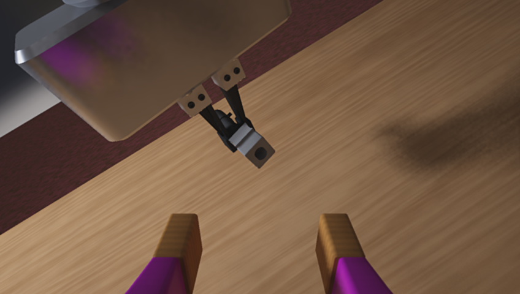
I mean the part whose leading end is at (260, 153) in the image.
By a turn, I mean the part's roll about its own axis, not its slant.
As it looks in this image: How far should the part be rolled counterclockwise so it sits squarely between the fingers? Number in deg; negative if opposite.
-11

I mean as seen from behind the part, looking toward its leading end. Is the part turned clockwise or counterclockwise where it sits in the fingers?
clockwise
